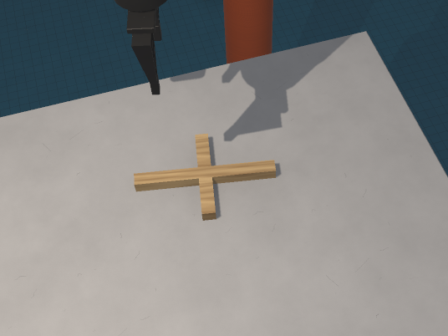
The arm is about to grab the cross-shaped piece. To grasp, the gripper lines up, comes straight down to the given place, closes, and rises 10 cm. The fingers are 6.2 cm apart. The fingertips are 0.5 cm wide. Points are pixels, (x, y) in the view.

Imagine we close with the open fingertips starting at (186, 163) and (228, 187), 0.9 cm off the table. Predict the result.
It's held firmly, and lifts cleanly.
